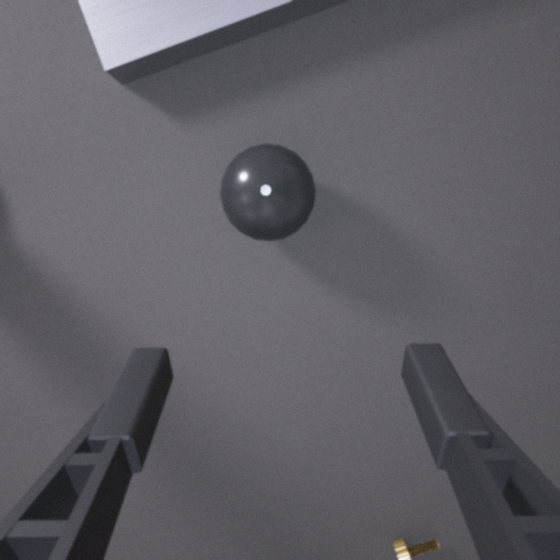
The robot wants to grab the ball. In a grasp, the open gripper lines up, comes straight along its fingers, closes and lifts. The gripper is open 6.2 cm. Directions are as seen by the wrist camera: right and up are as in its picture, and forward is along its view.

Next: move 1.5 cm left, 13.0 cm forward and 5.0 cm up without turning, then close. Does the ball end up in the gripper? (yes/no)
no

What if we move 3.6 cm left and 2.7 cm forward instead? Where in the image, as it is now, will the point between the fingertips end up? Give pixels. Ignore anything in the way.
(177, 345)

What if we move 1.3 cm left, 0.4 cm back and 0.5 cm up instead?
(237, 343)

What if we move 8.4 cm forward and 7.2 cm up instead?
(283, 175)

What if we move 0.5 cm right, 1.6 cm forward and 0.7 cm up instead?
(301, 327)

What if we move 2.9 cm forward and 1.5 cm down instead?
(283, 388)

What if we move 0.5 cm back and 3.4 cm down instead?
(286, 499)

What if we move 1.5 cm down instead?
(286, 418)
